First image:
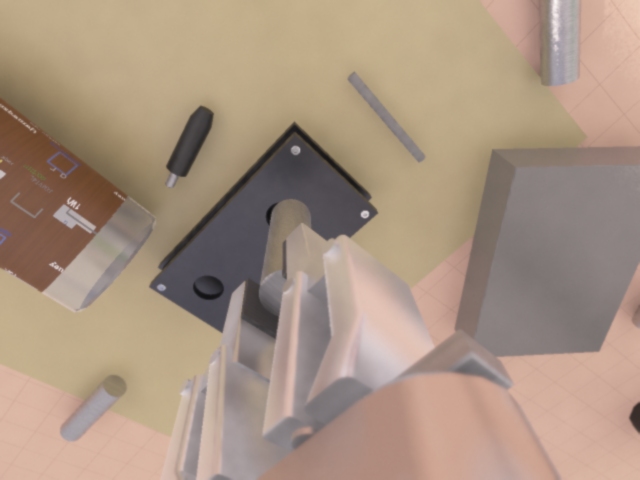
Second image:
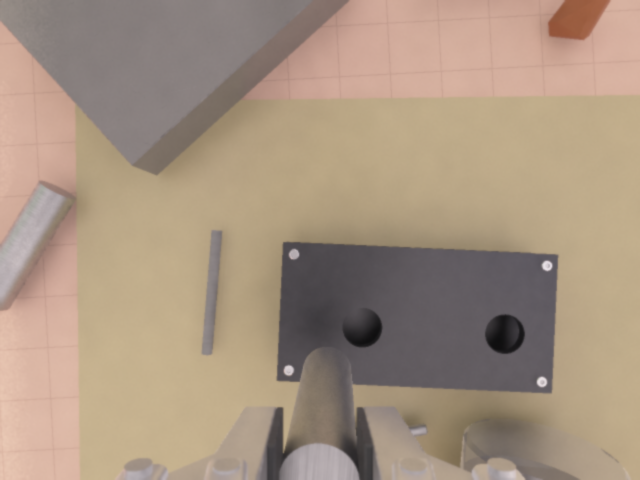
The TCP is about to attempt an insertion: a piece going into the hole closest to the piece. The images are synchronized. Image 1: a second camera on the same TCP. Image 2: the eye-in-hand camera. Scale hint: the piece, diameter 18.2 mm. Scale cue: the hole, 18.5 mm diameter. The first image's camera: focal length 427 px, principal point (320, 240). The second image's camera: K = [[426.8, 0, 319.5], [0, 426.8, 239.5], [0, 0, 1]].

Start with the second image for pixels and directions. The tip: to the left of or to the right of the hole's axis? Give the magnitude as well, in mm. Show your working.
Tip at (327, 370), hole at (362, 327)
Gap along the axis ≈ 37.0 mm
Pushed straight in, it lands at (325, 345)
Its miss has a component of 36.6 px to the left
Scale that way ≈ 2.16 px/mm
Offset = 36.6 / 2.16 = 16.9 mm
Answer: 16.9 mm left

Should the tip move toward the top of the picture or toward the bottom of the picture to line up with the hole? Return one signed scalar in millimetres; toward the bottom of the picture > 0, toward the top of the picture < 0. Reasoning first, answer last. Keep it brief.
Tip at (327, 370), hole at (362, 327)
Gap along the axis ≈ 37.0 mm
Pushed straight in, it lands at (325, 345)
Its miss has a component of 18.2 px toward the bottom of the picture
Scale that way ≈ 2.16 px/mm
Offset = 18.2 / 2.16 = 8.4 mm
Answer: -8.4

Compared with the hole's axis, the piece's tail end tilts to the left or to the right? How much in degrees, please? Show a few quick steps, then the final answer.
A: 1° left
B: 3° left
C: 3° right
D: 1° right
Tip at (327, 370)
50 mm back along its center line: (321, 444)
If it were straight, that would be at (330, 429)
The difference has a component of 8.8 px to the left
At about 3.86 px/mm, that's 8.8 / 3.86 = 2.3 mm
Its tail end leans asin(2.3 / 50) = 3° that way, so its tip points to the right
Answer: B

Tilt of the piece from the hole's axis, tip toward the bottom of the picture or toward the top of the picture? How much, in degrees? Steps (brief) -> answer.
Tip at (327, 370)
50 mm back along its center line: (321, 444)
If it were straight, that would be at (330, 429)
The difference has a component of 15.2 px toward the bottom of the picture
At about 3.86 px/mm, that's 15.2 / 3.86 = 3.9 mm
Its tail end leans asin(3.9 / 50) = 4° that way, so its tip points toward the top of the picture
Answer: 4° up
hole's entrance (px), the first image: (282, 216)
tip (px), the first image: (291, 217)
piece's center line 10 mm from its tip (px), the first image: (290, 226)
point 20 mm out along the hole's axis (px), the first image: (281, 234)
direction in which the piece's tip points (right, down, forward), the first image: [-0.04, -0.42, 0.90]
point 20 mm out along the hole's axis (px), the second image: (367, 337)
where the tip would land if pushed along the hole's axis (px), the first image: (290, 186)

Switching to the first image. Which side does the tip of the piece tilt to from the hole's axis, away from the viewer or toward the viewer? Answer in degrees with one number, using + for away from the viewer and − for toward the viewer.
+5
